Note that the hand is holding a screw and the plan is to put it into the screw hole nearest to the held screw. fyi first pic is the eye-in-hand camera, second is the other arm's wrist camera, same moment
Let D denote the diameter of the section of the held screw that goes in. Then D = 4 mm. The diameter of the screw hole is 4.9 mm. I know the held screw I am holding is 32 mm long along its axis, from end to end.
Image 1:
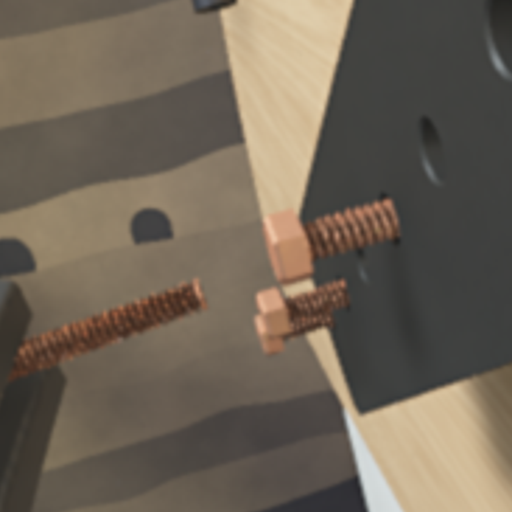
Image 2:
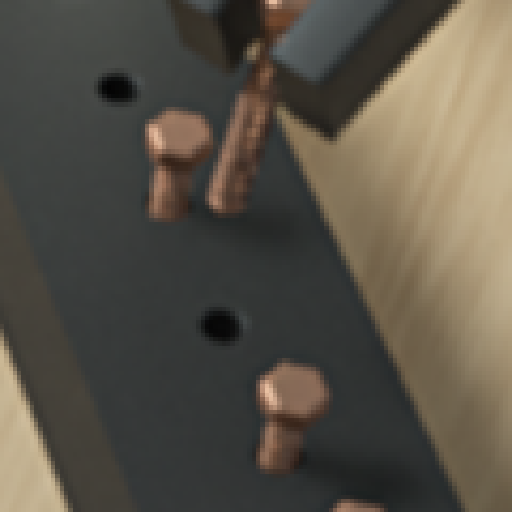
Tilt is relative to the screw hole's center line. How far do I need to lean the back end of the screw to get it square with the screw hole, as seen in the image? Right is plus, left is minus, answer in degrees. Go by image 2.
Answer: -4.7°
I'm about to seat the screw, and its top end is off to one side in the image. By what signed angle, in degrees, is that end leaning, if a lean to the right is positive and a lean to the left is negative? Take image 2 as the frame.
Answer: 4.7°
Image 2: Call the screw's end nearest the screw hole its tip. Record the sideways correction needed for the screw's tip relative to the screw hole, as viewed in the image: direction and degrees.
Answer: Right, 4.7°
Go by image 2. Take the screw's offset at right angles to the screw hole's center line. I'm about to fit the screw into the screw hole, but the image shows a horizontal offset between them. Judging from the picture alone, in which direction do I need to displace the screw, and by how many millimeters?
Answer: Right, 2.1 mm.
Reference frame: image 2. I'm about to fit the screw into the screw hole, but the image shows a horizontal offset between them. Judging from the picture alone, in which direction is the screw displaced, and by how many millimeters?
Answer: Left, 2.1 mm.
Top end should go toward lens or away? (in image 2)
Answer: away
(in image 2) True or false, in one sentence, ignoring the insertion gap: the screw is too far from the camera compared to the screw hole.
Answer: True, it is too far from the camera.
